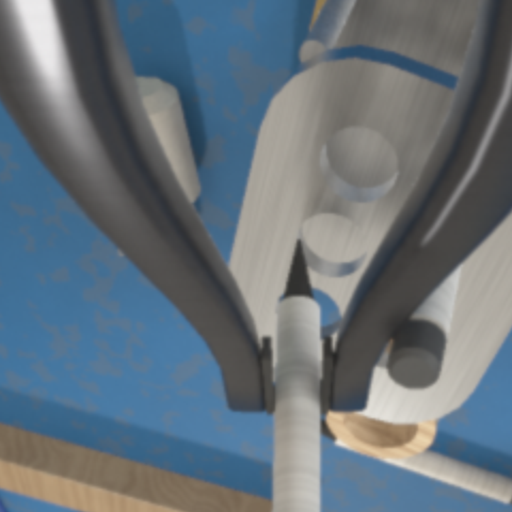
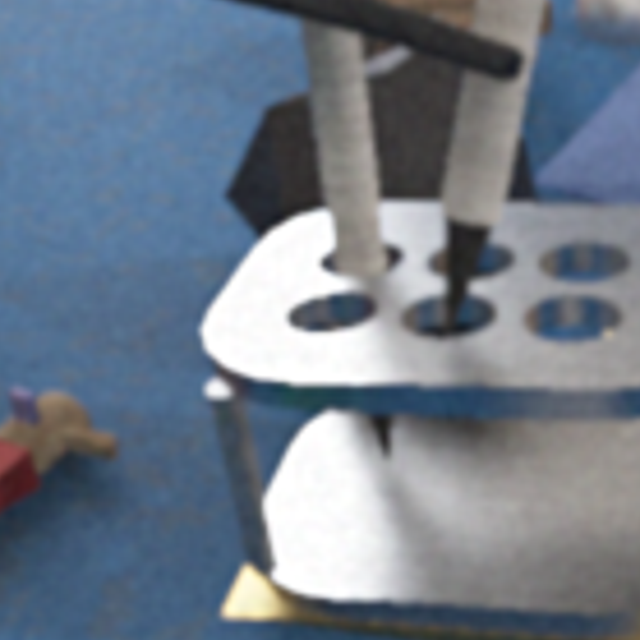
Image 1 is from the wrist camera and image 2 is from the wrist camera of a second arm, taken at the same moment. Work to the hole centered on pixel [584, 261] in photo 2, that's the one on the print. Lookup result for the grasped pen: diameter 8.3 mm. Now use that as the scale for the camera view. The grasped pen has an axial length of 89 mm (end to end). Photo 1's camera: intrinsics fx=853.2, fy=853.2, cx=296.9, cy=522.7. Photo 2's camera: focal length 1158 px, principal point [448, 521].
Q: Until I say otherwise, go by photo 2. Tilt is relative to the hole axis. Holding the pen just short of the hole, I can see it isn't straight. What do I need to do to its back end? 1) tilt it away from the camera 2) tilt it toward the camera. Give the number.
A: 2
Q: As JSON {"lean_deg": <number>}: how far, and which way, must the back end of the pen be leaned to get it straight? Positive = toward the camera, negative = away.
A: {"lean_deg": 14}
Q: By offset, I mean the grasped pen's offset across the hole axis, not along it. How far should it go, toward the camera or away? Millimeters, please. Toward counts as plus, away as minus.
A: -21.8 mm
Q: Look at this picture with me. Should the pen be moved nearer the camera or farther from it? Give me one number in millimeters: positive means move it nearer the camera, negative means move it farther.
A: -21.8 mm
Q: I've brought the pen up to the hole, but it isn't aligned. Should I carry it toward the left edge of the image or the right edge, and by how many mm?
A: The right edge, 21.0 mm
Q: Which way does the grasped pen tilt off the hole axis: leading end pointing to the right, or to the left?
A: Left
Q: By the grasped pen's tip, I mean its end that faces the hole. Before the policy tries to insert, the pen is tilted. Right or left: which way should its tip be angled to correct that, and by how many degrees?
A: Right, 14 degrees
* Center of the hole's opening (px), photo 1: [386, 343]
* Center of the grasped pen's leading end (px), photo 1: [298, 240]
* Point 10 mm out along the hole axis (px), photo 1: [378, 372]
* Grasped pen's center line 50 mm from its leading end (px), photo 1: [296, 461]
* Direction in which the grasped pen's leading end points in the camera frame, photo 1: [0.01, -0.92, 0.39]
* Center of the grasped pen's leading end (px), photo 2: [447, 335]
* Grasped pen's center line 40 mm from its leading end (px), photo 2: [504, 38]
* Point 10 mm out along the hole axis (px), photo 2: [584, 201]
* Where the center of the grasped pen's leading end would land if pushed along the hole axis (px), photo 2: [447, 337]
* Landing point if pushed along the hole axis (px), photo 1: [299, 239]
